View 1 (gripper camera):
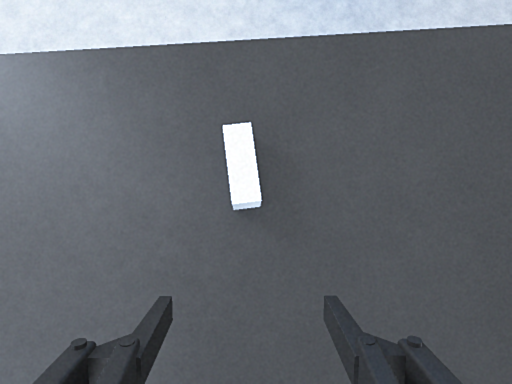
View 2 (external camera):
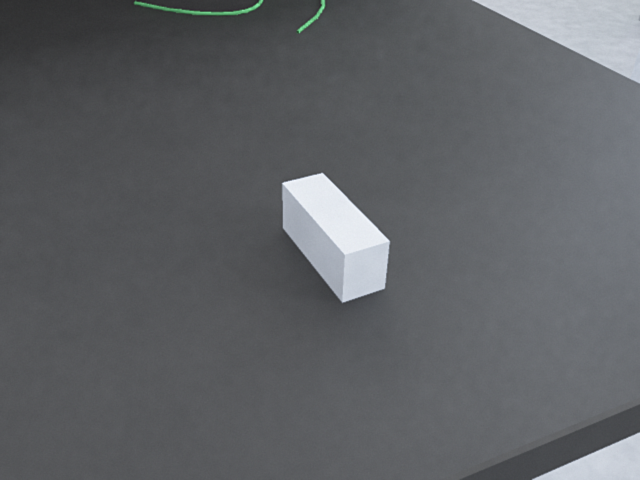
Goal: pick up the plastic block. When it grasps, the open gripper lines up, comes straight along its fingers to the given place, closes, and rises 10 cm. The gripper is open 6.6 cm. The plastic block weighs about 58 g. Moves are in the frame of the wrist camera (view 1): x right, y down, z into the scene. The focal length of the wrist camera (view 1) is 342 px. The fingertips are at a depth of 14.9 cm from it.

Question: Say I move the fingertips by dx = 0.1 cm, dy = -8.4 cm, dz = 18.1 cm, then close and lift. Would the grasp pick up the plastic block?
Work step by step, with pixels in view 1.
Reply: Open fingertips: (219, 157) and (287, 157)
Their height above the table: 1.9 cm
Way in: clear.
The fingers overlap it by 1.6 cm from their tips.
Width at the pads: 2.6 cm
Once gripped, the pads press on it head-on.
Weight: about 58 g
Center of mass: (241, 167)
The pads can hold that.
Answer: Yes.
